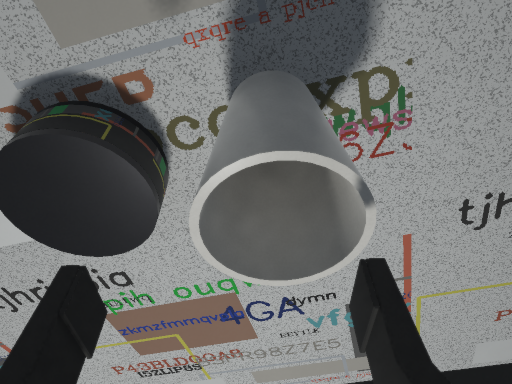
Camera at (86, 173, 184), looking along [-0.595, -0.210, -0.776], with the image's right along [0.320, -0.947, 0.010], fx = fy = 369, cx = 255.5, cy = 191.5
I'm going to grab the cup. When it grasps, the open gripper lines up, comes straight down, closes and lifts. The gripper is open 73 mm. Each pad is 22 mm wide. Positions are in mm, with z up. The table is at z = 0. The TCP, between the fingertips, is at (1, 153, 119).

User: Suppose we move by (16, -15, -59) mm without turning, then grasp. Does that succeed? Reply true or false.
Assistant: true
